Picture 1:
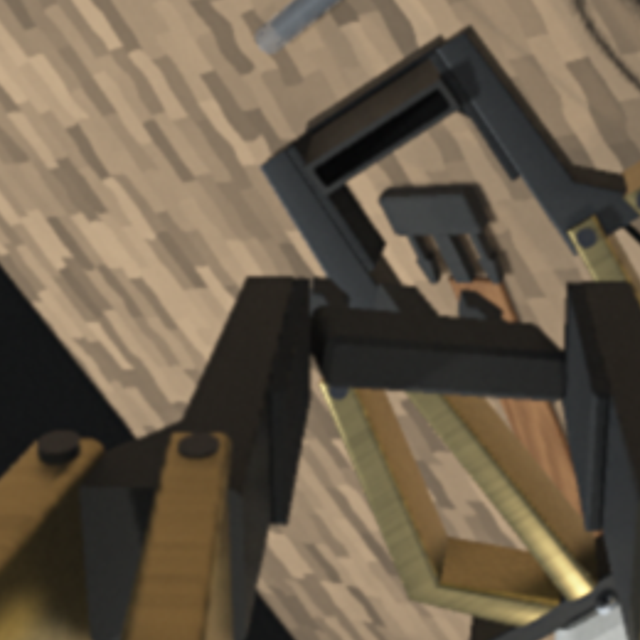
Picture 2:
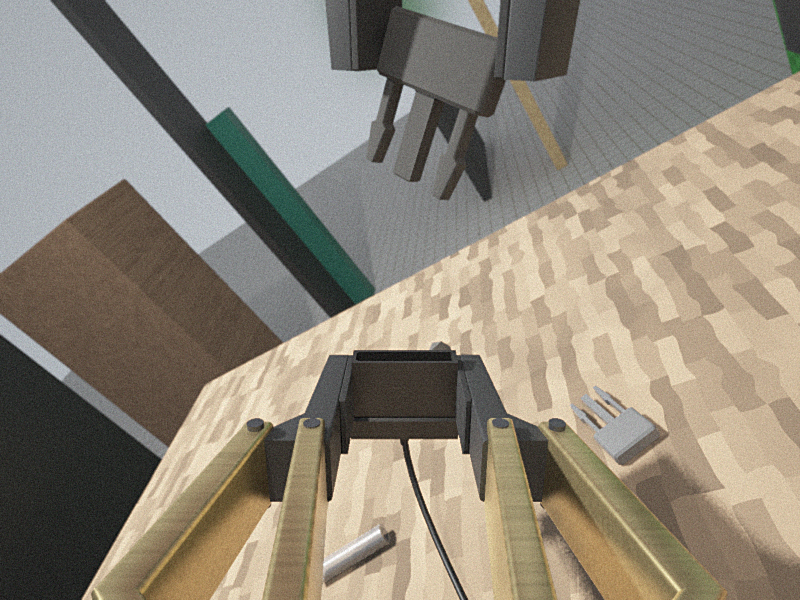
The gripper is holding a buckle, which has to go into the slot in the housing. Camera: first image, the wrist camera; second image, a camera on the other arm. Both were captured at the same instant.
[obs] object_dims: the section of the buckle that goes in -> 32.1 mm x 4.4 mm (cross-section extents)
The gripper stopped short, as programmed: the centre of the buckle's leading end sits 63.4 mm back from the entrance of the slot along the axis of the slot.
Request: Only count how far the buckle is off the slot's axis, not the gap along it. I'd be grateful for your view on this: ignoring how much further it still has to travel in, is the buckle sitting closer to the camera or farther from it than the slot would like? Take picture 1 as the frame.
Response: farther

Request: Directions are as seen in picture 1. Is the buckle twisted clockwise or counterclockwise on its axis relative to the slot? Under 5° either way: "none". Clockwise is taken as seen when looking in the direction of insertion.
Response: clockwise

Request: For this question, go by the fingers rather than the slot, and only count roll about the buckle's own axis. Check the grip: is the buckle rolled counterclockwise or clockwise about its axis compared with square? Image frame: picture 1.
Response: clockwise

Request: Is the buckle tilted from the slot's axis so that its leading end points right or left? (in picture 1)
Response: left

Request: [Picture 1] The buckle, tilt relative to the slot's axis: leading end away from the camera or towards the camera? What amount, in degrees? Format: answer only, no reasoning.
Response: away, 10°

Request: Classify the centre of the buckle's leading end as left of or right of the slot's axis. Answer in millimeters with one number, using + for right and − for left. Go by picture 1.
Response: 5.4

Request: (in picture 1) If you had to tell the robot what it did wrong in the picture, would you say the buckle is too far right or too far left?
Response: I'd say it's too far right.
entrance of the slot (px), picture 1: (381, 138)
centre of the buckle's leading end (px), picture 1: (394, 295)
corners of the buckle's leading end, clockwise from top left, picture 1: (312, 275), (478, 290), (474, 315), (308, 301)
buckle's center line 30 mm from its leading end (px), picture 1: (437, 352)
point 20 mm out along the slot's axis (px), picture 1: (377, 169)
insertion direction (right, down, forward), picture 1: [0.01, -0.28, 0.96]
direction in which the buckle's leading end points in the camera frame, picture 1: [-0.22, -0.13, 0.97]
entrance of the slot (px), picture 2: (404, 356)
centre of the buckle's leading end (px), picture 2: (405, 178)
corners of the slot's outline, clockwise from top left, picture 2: (356, 351), (452, 351), (454, 360), (355, 360)
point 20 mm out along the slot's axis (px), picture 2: (405, 304)
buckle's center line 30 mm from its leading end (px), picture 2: (440, 61)
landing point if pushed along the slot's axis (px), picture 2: (404, 371)
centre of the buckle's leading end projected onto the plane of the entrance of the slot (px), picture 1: (403, 169)
